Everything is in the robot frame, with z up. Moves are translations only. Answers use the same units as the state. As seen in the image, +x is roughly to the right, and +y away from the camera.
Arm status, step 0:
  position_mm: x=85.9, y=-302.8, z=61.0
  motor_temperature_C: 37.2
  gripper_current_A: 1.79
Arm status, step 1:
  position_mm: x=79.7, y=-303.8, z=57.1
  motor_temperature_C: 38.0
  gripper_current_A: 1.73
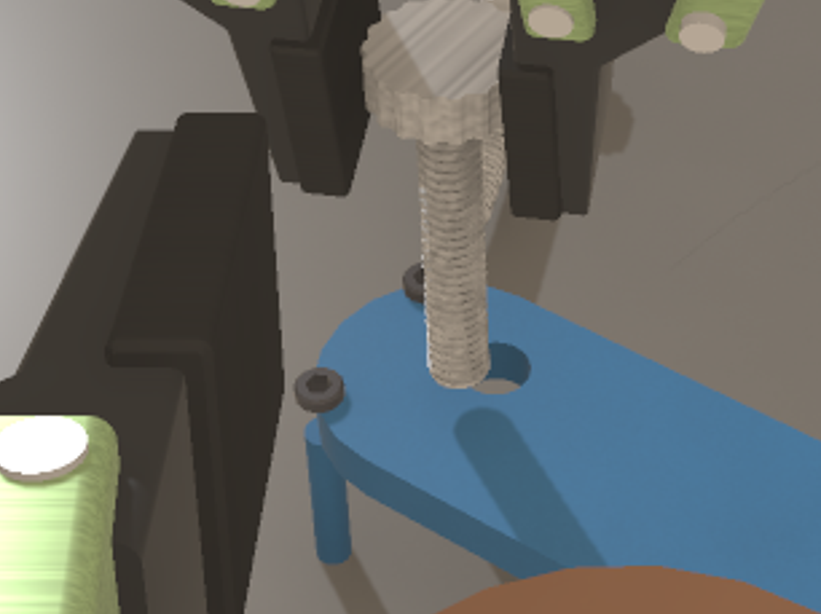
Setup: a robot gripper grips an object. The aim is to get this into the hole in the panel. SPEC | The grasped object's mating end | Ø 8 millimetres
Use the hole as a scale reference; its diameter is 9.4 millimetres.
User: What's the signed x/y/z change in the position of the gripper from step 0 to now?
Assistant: x=-6.2, y=-1.0, z=-3.9

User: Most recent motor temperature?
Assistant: 38.0 C

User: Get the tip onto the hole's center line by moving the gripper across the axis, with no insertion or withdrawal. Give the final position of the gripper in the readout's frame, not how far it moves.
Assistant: x=84.3, y=-299.2, z=57.1

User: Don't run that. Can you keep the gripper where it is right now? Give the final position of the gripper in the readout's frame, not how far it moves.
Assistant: x=79.7, y=-303.8, z=57.1
